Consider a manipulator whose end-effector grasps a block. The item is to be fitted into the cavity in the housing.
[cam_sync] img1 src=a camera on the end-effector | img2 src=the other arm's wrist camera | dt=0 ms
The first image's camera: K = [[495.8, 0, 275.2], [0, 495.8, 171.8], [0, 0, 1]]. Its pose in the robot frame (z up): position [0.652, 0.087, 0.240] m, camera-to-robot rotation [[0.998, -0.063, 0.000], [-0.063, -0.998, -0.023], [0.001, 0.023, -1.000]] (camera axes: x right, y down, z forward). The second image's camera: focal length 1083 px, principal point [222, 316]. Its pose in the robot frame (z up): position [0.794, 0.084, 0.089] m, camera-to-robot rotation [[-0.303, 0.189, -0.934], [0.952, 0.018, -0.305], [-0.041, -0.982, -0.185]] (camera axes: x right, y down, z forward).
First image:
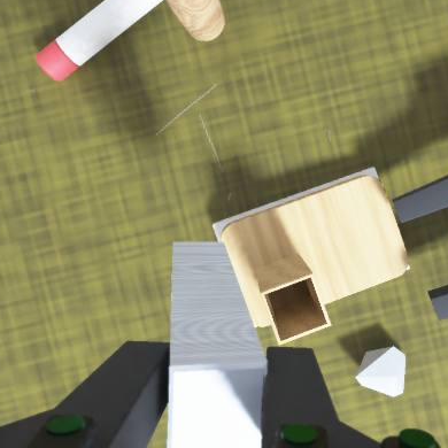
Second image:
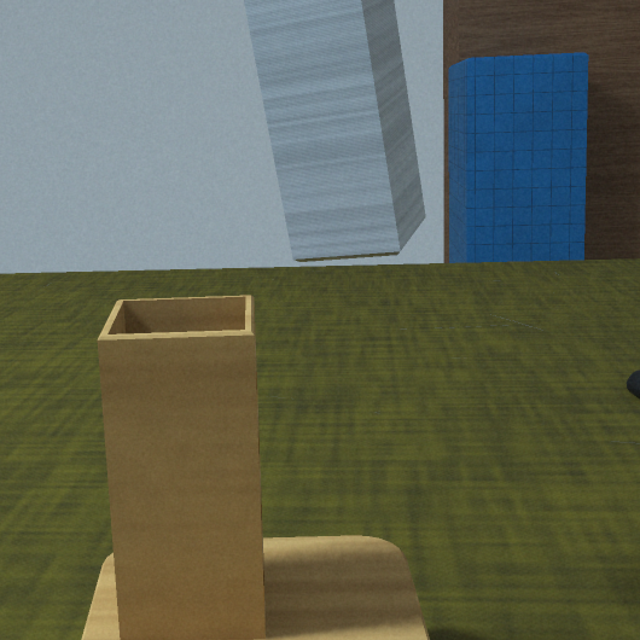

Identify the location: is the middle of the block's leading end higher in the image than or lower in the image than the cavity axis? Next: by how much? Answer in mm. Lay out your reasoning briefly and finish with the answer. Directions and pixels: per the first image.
Tip at [197, 265], cavity at [295, 309]
Gap along the axis ≈ 3.8 mm
Pushed straight in, it lands at [198, 263]
Its miss has a component of 47.4 px toward the top of the picture
Scale that way ≈ 2.8 px/mm
Offset = 47.4 / 2.8 = 16.9 mm
So: 16.9 mm higher
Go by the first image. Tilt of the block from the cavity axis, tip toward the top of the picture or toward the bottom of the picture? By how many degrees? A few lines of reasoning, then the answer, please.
Tip at [197, 265]
50 mm back along its center line: [206, 325]
If it were straight, that would be at [180, 303]
The difference has a component of 24.3 px toward the bottom of the picture
At about 4.03 px/mm, that's 24.3 / 4.03 = 6.0 mm
Its back end leans asin(6.0 / 50) = 7° that way, so its tip points toward the top of the picture
So: 7 degrees up
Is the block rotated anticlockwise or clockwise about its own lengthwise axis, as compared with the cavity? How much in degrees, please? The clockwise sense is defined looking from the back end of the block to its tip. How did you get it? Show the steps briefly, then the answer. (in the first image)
Across its tip, its midline runs from [174, 265] to [220, 265]
Matched to the cavity, that would run from [175, 273] to [219, 257]
So it's rolled about 22° clockwise
So: 22 degrees clockwise
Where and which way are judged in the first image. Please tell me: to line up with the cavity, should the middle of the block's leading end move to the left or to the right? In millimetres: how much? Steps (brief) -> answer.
Tip at [197, 265], cavity at [295, 309]
Gap along the axis ≈ 3.8 mm
Pushed straight in, it lands at [198, 263]
Its miss has a component of 97.3 px to the left
Scale that way ≈ 2.8 px/mm
Offset = 97.3 / 2.8 = 34.8 mm
So: 34.8 mm right
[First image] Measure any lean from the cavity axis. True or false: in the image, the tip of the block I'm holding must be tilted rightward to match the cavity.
True
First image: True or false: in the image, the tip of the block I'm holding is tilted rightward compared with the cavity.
False
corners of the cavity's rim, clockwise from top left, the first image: [264, 294], [310, 277], [327, 323], [280, 341]
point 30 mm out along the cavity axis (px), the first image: [306, 336]
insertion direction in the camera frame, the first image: [-0.07, 0.00, 1.00]
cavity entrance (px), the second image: [180, 314]
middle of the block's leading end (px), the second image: [361, 242]
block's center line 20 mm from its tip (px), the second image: [341, 119]
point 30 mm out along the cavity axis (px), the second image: [168, 93]
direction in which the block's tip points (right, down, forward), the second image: [0.20, 0.93, 0.32]
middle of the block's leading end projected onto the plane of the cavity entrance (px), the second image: [361, 265]
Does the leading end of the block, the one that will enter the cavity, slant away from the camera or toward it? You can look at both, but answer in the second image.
away
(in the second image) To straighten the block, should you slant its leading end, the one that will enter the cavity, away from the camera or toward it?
toward
